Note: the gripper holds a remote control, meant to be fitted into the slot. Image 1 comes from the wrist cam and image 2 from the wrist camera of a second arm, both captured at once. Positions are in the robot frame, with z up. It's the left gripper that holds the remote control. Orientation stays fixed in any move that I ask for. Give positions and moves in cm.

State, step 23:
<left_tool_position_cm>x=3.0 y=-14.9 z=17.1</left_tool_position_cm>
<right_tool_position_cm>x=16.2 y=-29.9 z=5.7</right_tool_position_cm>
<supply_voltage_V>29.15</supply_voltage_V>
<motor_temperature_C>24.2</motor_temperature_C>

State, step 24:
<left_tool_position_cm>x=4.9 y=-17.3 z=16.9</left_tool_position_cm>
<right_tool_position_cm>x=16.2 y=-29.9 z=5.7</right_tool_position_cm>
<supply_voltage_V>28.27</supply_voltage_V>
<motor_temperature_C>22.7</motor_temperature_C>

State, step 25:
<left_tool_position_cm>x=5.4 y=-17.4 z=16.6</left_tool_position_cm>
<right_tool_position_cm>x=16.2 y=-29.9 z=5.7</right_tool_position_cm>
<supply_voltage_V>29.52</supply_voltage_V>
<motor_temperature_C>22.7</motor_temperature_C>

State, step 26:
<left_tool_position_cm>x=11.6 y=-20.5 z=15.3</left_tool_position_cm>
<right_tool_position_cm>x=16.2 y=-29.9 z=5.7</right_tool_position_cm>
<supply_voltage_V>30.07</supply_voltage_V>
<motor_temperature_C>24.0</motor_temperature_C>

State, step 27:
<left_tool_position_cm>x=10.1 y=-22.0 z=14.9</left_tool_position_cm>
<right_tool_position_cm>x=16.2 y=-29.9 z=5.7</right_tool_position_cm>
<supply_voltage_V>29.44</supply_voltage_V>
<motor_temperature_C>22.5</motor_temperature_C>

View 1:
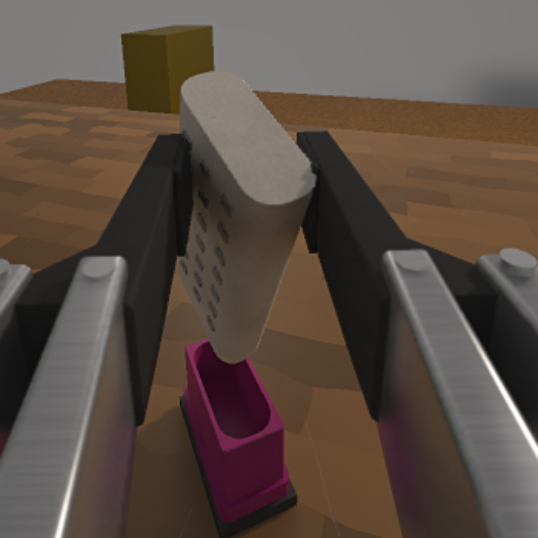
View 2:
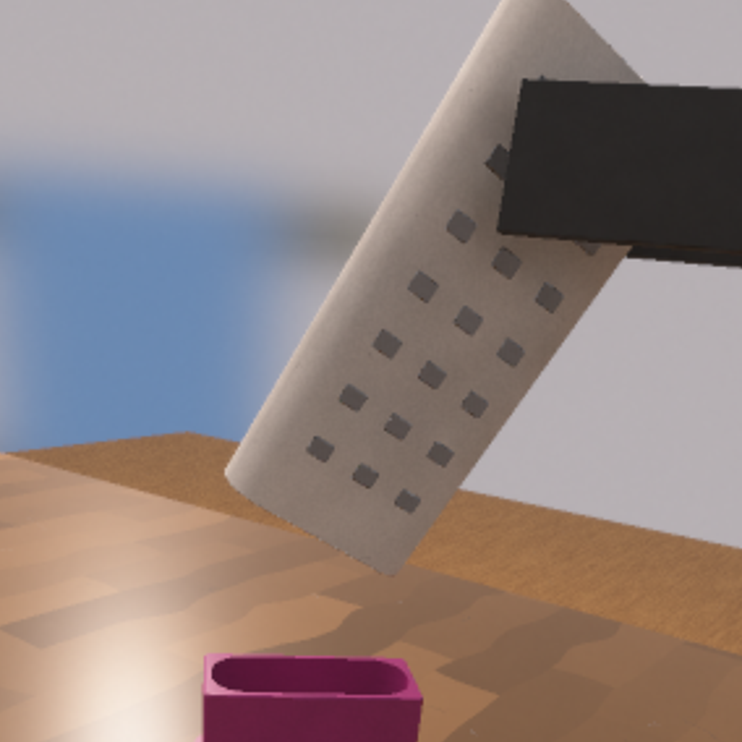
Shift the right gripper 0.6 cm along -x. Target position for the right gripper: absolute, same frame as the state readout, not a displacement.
x=15.6 y=-29.9 z=5.7
